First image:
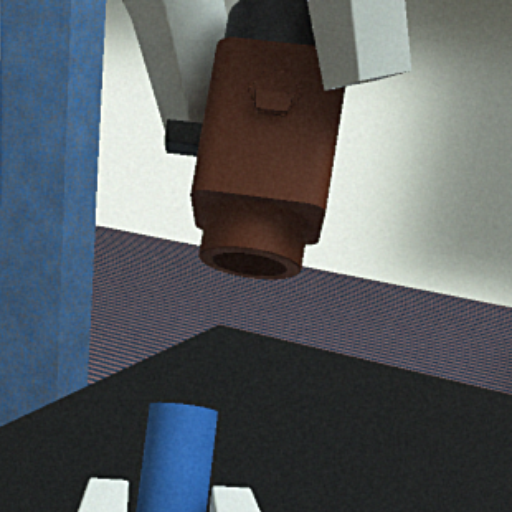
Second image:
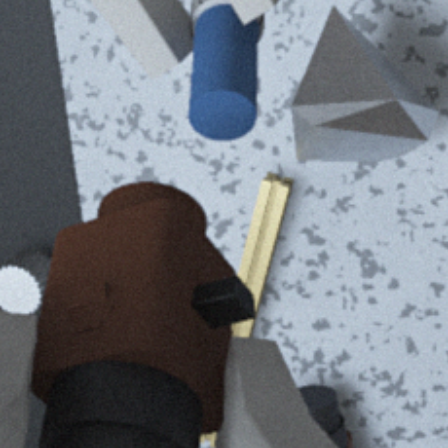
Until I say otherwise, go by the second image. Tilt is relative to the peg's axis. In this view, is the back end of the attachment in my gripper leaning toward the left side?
Yes
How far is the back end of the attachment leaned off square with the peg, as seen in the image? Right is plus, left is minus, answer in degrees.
-2°
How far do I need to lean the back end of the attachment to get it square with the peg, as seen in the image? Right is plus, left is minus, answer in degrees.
2°
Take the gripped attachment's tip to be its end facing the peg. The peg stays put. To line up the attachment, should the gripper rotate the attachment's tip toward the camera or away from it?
Rotate the tip 2° away from the camera.
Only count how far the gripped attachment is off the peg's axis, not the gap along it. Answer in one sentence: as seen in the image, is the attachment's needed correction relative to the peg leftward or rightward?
Its needed correction is rightward.
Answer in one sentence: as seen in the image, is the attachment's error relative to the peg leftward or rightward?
Its error is leftward.
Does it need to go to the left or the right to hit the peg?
right
